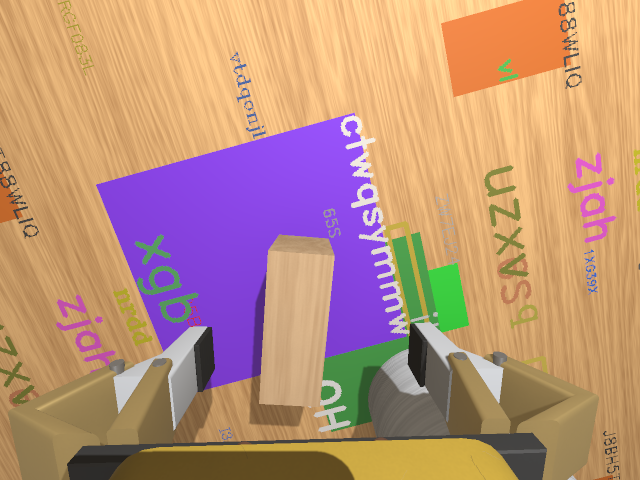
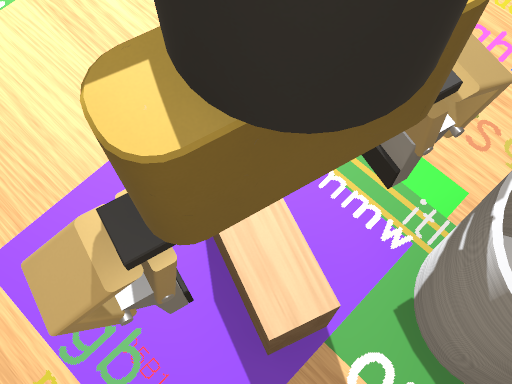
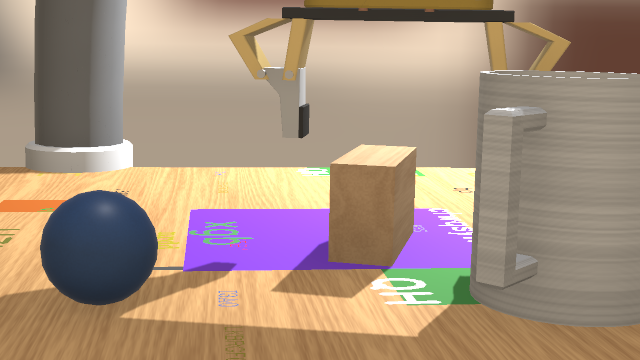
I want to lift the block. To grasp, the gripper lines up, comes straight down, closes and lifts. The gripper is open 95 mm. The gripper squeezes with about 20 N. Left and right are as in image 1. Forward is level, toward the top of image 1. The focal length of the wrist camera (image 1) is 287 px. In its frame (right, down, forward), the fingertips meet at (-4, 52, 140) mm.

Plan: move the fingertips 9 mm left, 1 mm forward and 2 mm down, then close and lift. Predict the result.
The fingers miss it, and close on air.

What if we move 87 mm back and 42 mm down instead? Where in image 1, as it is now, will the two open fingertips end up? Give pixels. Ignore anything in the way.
(242, 431) and (381, 427)

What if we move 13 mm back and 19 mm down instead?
(226, 350) and (395, 347)

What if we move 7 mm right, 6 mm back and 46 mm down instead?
(249, 318) and (395, 315)

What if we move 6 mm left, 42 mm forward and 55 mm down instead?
(229, 242) and (375, 241)

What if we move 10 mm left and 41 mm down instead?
(219, 312) and (371, 310)

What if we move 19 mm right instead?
(252, 347) and (445, 343)

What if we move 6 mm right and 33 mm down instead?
(242, 317) and (399, 314)
